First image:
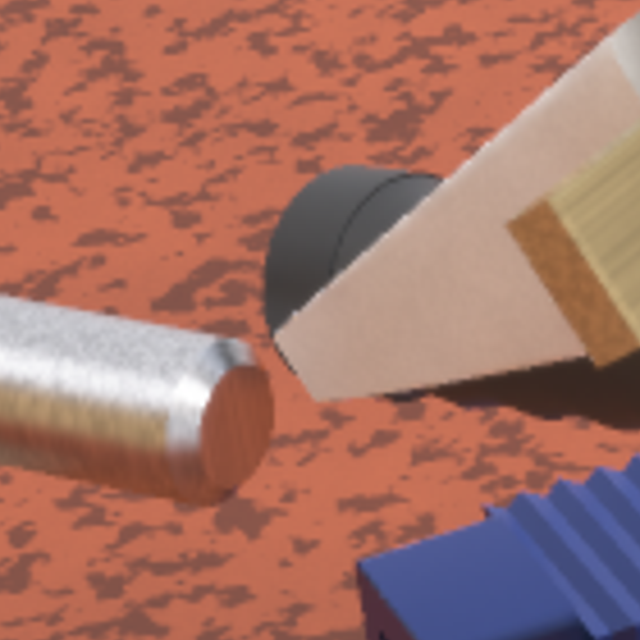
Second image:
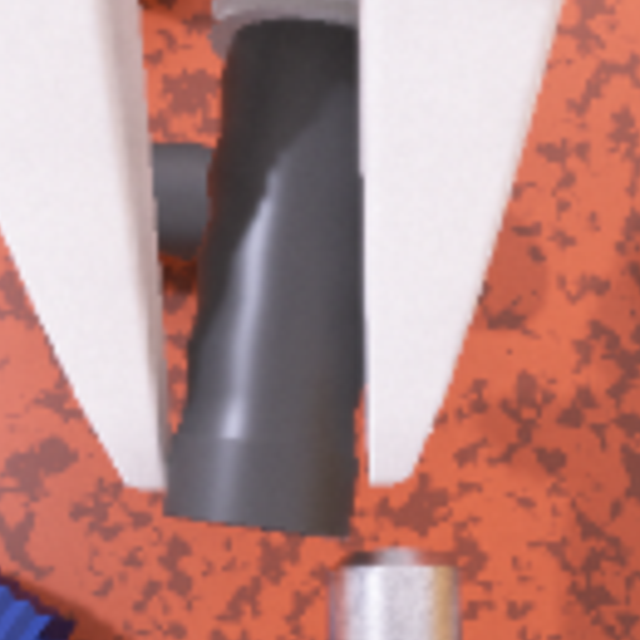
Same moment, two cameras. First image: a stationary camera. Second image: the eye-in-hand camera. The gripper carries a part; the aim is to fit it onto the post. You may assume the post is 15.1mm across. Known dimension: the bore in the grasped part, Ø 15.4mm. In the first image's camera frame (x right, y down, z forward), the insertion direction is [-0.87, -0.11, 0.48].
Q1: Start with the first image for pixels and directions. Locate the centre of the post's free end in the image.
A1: x=237, y=426
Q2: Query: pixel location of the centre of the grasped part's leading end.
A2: x=344, y=278
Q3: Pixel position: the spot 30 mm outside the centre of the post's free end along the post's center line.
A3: x=518, y=481
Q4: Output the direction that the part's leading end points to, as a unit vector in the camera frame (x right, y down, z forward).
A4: [-0.77, -0.05, 0.64]
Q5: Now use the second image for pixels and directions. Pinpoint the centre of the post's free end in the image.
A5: x=392, y=554
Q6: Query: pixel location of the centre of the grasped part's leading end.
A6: x=255, y=527
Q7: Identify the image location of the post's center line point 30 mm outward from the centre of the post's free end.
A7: x=386, y=296
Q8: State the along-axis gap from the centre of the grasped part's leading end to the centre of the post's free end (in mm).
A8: 2.4 mm
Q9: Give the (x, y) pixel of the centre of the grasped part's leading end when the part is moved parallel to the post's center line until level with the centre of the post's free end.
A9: x=256, y=550
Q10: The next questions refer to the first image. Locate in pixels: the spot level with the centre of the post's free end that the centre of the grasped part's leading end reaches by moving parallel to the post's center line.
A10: x=322, y=274
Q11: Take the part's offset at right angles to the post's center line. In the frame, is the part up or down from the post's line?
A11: It's up from the line in the frame.
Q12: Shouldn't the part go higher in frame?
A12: No
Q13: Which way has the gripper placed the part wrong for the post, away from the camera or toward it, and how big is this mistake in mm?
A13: Away from the camera, 8.4 mm.
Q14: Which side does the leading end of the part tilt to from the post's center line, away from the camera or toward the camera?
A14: away
